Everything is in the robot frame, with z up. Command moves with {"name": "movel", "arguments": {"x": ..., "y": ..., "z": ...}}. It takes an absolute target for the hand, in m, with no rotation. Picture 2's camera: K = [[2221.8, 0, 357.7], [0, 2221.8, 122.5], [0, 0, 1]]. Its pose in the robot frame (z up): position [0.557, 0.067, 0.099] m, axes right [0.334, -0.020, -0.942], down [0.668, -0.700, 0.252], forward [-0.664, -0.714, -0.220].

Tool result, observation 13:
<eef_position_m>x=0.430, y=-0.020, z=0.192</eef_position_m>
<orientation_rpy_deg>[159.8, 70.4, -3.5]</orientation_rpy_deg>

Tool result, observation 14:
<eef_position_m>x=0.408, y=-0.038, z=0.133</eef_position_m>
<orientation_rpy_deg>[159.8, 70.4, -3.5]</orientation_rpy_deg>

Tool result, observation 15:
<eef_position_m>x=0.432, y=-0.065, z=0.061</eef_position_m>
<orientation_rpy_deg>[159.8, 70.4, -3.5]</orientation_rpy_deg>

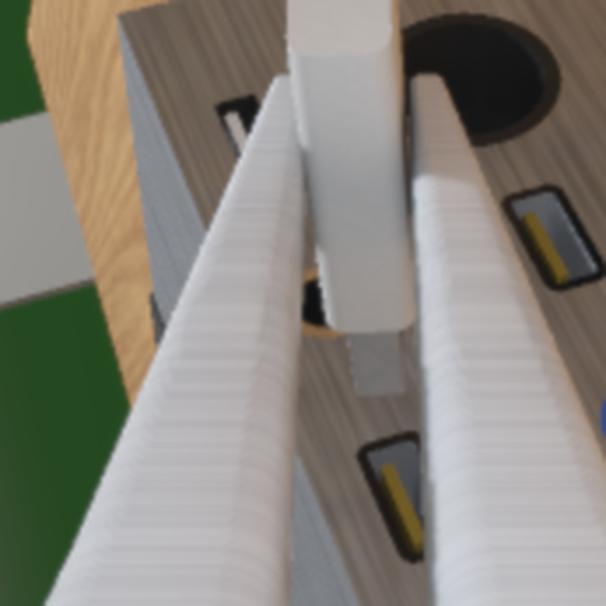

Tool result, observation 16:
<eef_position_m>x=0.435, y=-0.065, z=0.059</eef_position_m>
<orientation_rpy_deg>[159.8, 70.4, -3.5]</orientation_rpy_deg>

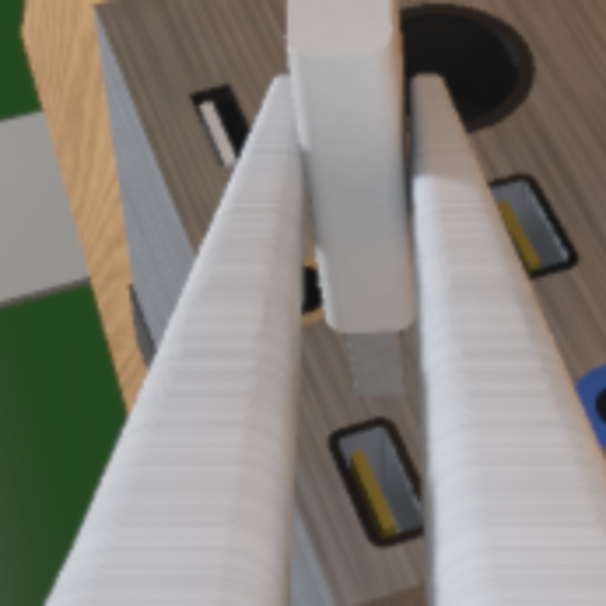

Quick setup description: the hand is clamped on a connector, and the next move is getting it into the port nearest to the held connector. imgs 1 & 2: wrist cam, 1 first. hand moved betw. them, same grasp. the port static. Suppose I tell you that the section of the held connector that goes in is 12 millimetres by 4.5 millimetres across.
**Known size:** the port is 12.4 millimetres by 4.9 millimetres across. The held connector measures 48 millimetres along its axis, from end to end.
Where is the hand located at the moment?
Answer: x=0.435, y=-0.065, z=0.059

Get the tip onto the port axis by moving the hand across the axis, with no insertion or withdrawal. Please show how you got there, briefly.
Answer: Now at x=0.435, y=-0.065, z=0.059
Move by x=0.001, y=0.000, z=0.000
x: 0.435 + 0.001 = 0.436
y: -0.065 + 0.000 = -0.065
z: 0.059 + 0.000 = 0.059
Answer: {"name": "movel", "arguments": {"x": 0.436, "y": -0.065, "z": 0.059}}
